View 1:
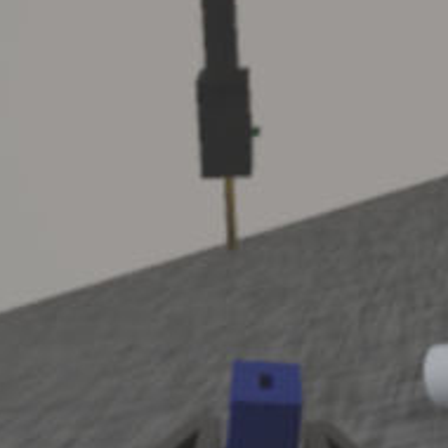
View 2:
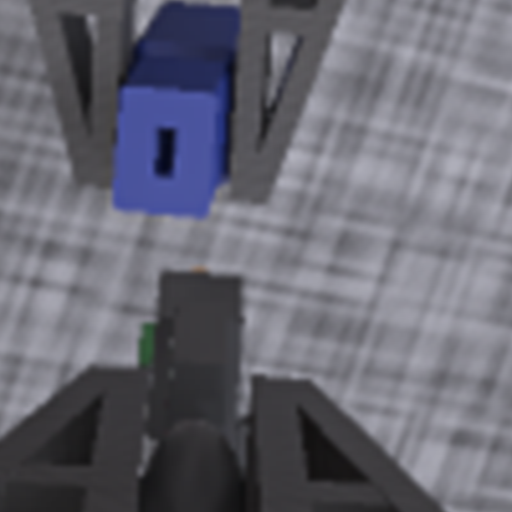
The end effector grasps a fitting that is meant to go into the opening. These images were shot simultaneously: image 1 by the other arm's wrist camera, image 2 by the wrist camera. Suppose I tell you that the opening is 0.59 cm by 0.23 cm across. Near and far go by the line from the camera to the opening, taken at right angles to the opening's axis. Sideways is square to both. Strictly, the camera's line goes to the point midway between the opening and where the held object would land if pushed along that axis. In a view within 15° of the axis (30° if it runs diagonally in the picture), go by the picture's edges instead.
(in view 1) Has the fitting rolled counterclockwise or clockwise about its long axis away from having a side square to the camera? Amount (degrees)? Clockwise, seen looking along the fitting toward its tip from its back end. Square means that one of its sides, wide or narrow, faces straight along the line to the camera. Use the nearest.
Hard to tell from this view: somewhere between 18° clockwise and 19° counterclockwise. A closer look or another angle would help.
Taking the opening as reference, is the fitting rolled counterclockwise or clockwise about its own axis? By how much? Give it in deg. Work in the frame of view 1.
Hard to tell from this view: somewhere between 8° clockwise and 21° counterclockwise. I'd look again from closer, or from another side.
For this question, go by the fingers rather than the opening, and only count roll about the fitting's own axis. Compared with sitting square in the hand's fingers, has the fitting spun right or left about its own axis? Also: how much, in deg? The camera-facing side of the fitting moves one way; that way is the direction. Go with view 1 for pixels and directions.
Unclear from this view: probably between 14° left and 15° right. I'd look again from closer, or from another side.
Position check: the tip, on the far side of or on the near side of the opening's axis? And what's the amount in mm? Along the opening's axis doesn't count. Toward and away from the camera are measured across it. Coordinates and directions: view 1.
9 mm to the far side
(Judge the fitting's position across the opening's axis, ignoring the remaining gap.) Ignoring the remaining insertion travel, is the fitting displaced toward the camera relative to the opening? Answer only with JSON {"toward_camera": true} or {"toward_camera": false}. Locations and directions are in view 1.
{"toward_camera": false}
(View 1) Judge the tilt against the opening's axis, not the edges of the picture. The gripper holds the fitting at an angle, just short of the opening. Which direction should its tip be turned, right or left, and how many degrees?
Left, 6 degrees
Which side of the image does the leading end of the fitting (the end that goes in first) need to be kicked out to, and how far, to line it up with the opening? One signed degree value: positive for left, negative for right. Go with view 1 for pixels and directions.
6°
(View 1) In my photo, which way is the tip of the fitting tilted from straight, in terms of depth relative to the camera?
Away from the camera
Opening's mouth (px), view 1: (266, 380)
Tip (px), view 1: (232, 246)
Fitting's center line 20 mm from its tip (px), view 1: (226, 135)
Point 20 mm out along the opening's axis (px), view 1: (273, 265)
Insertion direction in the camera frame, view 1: [-0.06, 0.99, 0.12]
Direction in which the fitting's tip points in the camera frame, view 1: [0.04, 0.97, 0.22]
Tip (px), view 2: (197, 289)
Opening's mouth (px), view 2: (164, 152)
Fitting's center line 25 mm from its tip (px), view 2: (195, 361)
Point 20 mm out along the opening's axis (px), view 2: (140, 206)
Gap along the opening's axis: 20 mm
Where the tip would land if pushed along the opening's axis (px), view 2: (217, 227)
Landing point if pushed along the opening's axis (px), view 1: (226, 357)
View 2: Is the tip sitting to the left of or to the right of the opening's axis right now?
Right
